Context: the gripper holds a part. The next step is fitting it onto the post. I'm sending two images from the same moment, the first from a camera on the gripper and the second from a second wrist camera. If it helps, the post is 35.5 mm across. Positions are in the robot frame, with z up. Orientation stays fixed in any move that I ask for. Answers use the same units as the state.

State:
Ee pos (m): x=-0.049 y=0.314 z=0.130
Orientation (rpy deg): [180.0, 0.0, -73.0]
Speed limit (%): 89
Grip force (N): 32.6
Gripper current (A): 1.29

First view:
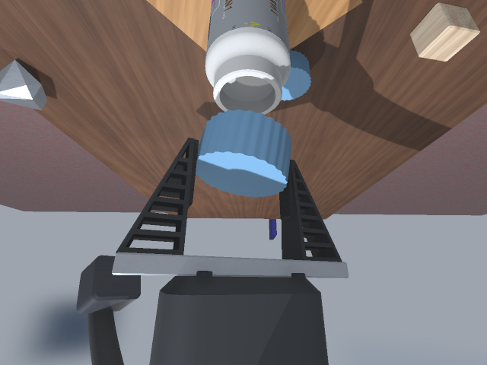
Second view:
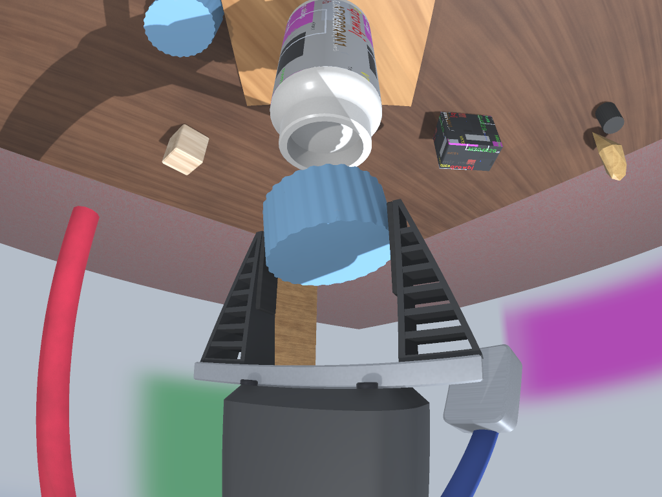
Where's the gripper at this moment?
x=-0.049 y=0.314 z=0.130
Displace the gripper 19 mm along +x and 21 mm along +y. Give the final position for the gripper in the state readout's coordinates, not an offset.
x=-0.030 y=0.335 z=0.130
